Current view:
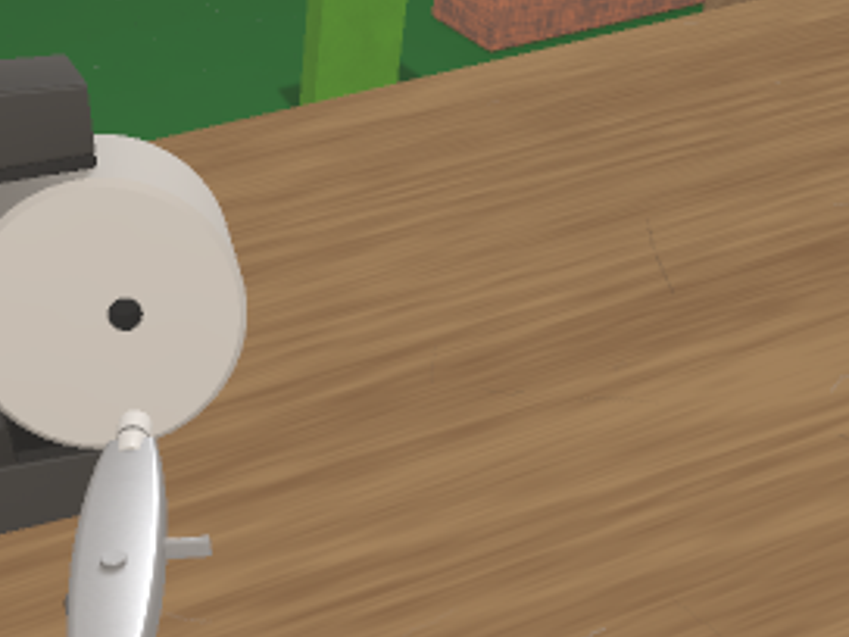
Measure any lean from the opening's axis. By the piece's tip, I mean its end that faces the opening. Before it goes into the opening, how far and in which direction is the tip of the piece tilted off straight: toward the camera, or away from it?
4° toward the camera
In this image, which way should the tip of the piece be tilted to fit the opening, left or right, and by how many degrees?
Left, 6 degrees
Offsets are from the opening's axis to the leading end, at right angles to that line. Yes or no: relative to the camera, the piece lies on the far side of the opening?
Yes
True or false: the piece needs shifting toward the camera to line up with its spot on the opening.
True
